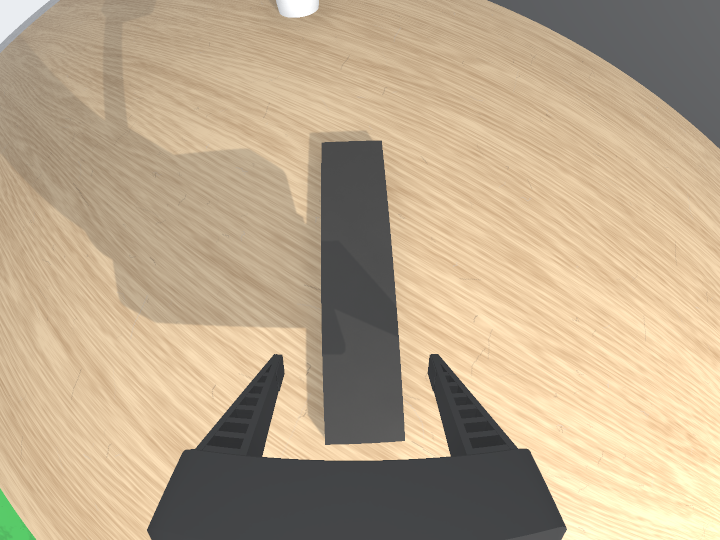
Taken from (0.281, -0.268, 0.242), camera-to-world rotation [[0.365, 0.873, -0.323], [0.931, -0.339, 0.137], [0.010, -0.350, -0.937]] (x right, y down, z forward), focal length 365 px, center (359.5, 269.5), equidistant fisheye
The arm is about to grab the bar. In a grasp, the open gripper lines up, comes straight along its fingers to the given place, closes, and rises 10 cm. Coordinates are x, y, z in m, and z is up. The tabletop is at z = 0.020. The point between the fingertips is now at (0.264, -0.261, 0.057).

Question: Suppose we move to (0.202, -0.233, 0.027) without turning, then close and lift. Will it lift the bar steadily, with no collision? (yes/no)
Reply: yes

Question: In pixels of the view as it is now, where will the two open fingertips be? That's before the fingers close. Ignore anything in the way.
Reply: (303, 261) and (419, 261)

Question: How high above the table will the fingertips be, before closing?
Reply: 0.007 m

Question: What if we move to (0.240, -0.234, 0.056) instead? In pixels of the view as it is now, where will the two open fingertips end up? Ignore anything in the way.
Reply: (316, 303) and (454, 303)

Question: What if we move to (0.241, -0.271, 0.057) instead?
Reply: (252, 329) and (393, 330)
